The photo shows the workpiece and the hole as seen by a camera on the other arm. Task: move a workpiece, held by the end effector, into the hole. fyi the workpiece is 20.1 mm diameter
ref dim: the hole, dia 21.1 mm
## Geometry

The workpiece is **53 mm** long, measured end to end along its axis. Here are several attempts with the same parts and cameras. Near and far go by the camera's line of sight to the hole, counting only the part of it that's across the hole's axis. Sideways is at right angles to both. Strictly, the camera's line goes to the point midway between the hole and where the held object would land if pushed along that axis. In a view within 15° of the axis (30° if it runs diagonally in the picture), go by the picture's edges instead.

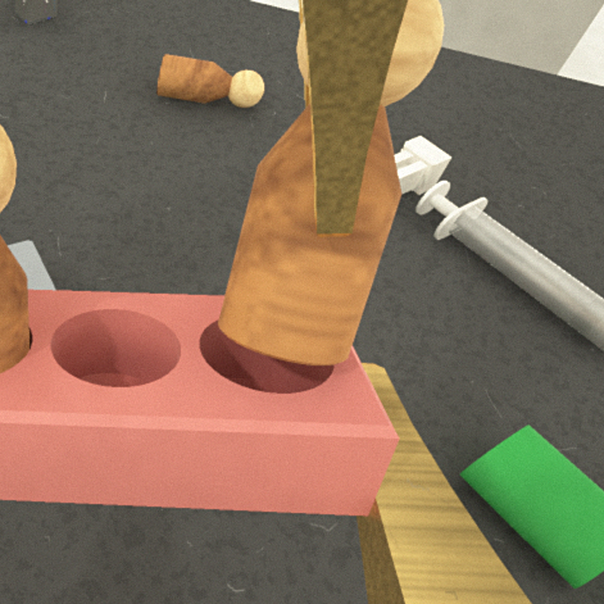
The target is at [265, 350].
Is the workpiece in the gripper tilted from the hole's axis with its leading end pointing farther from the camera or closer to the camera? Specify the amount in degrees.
closer, 17 degrees
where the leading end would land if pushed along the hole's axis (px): [277, 355]

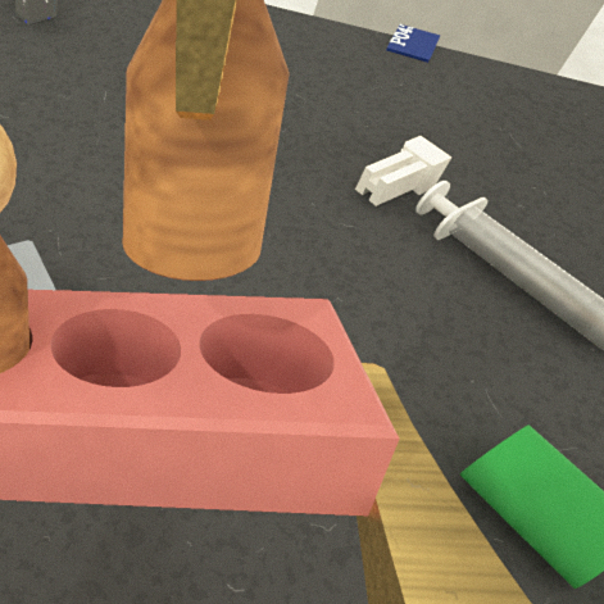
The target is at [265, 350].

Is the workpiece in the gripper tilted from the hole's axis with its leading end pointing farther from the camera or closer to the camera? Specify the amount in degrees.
farther, 1 degree
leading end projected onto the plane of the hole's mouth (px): [178, 342]

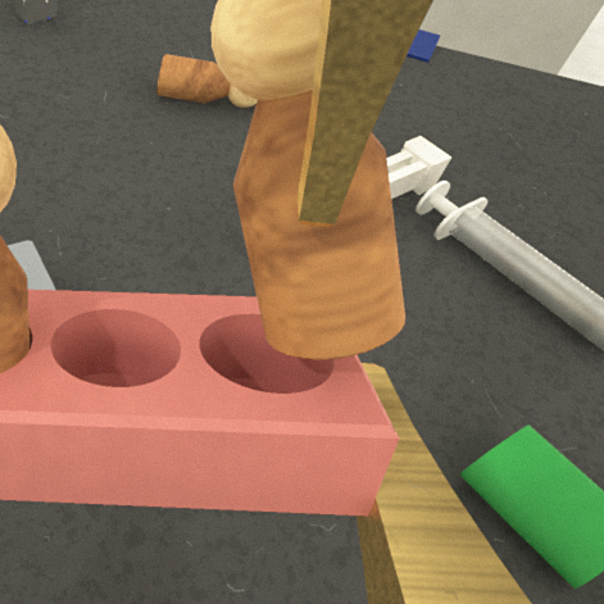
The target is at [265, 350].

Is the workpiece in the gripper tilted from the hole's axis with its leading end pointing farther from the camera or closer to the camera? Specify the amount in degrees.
closer, 3 degrees
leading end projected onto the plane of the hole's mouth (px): [323, 358]

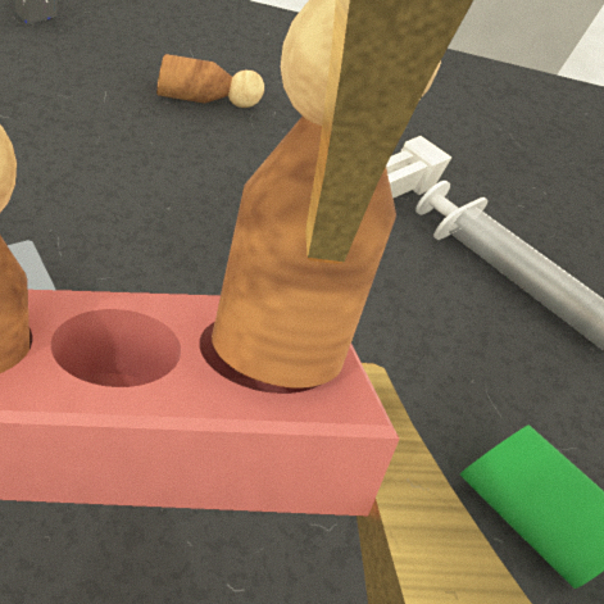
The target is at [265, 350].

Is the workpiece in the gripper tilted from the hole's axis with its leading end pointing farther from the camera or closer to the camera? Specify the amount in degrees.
closer, 3 degrees
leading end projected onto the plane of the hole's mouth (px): [273, 357]

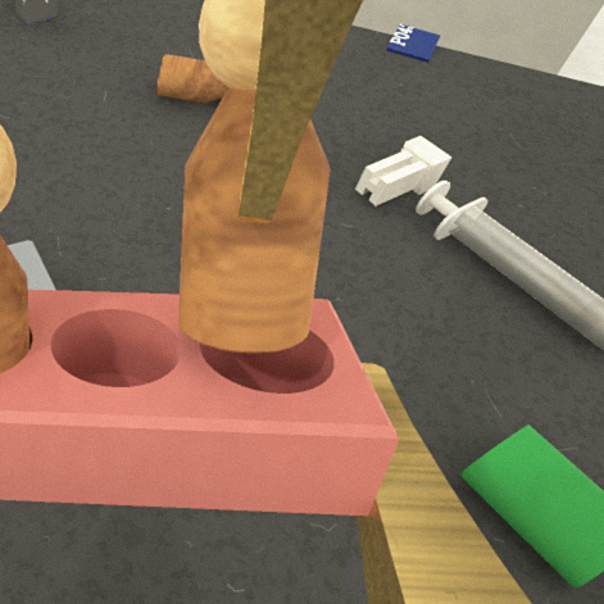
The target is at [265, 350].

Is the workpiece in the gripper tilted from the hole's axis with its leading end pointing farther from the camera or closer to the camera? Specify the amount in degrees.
closer, 10 degrees
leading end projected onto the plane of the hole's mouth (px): [238, 345]

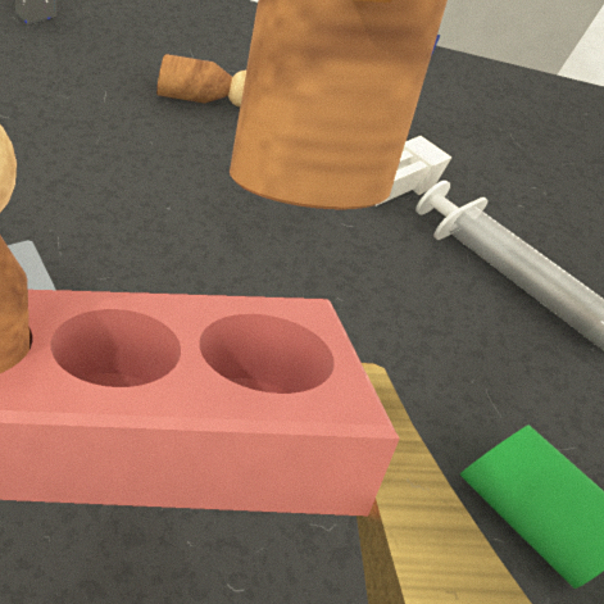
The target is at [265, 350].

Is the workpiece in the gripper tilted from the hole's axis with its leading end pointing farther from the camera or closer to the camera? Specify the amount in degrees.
closer, 5 degrees
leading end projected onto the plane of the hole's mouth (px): [266, 364]
